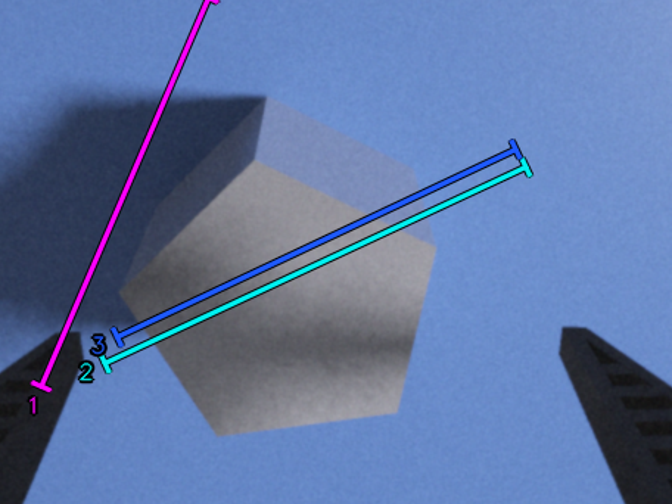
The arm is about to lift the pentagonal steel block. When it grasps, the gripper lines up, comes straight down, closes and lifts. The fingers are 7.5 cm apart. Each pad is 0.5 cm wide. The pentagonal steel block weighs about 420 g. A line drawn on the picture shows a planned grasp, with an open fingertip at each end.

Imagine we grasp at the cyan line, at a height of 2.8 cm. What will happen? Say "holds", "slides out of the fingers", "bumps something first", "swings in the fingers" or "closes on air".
holds
